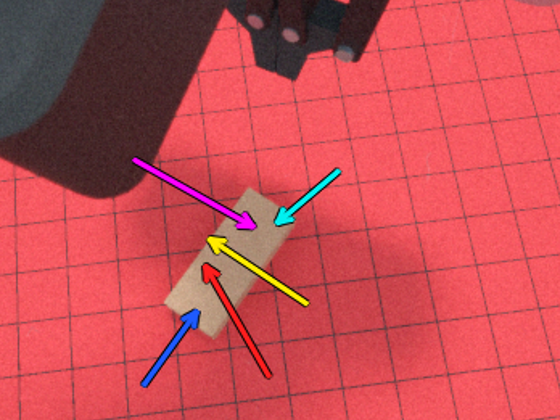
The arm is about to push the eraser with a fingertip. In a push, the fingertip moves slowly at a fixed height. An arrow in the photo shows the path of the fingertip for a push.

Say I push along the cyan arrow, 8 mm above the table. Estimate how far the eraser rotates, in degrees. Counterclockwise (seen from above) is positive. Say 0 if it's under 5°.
0
